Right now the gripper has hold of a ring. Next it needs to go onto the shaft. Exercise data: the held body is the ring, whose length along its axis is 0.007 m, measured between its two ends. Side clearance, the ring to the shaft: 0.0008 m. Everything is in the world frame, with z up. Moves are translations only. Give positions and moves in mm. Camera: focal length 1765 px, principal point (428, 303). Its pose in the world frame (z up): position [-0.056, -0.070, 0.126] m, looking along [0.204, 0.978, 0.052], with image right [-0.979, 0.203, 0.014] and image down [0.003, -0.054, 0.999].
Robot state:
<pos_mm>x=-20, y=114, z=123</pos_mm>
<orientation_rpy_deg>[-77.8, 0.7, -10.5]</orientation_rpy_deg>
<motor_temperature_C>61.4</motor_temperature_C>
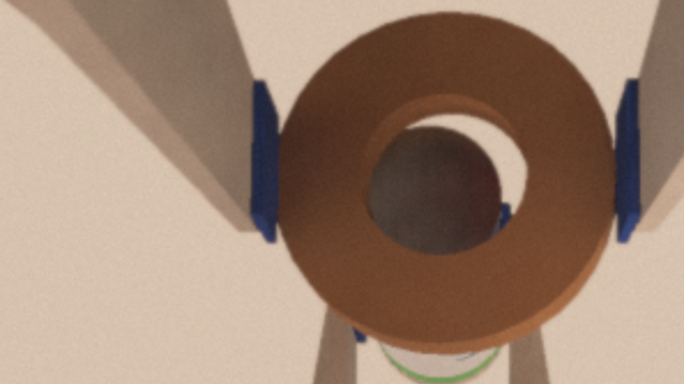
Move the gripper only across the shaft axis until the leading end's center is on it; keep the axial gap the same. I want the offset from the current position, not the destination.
x=2, y=0, z=0
